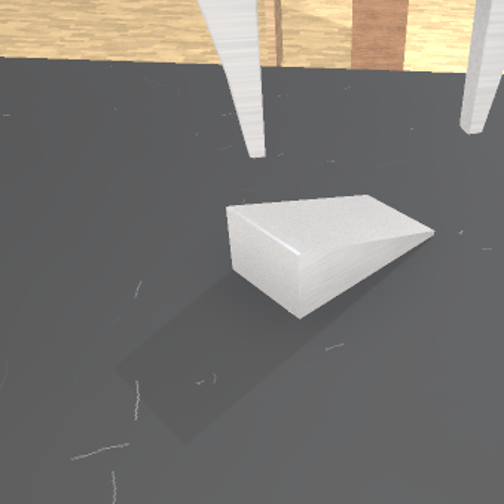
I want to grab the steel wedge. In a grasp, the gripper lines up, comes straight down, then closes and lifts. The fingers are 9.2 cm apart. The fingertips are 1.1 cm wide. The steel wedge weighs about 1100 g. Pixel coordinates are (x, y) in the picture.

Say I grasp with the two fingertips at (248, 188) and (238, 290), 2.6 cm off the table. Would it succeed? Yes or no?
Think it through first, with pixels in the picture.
Way in: clear.
The fingers overlap it by 1.5 cm from their tips.
They meet a corner or a slope.
That's too steep for friction to hold.
Answer: No
